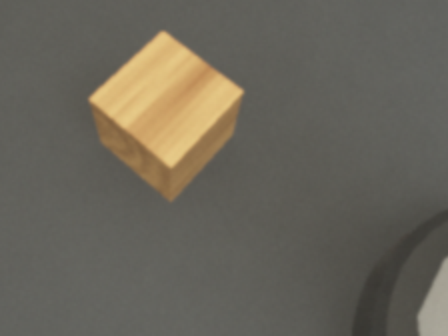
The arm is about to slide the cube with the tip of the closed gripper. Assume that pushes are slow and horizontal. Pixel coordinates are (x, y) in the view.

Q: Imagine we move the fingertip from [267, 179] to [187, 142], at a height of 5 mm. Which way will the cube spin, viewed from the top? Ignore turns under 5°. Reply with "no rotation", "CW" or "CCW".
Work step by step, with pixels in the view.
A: In the view, it goes mostly left.
The center of mass is at [166, 118]. Projected to the push's height, it's at [167, 132].
The push's line passes through the center of mass.
Pushing left, through the center of mass, slides it with almost no turn.
Answer: no rotation
